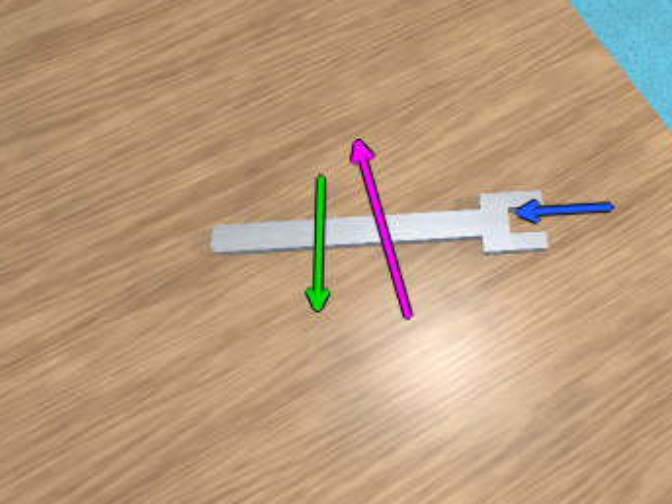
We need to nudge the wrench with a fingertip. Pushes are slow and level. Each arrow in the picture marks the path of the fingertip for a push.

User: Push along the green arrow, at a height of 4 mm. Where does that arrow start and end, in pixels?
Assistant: From (321, 178) to (317, 307)

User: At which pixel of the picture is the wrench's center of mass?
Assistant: (395, 229)

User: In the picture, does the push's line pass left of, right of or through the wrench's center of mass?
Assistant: Left of it

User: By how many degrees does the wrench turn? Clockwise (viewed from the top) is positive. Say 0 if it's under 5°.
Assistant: -33
